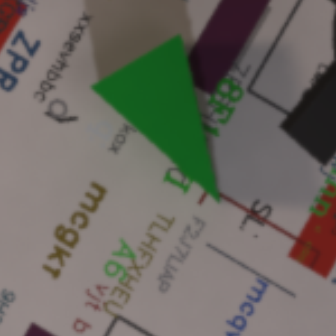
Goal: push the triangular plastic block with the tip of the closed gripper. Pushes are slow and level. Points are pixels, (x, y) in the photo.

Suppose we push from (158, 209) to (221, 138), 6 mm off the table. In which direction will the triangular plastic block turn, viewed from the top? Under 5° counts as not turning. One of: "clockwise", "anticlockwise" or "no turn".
anticlockwise
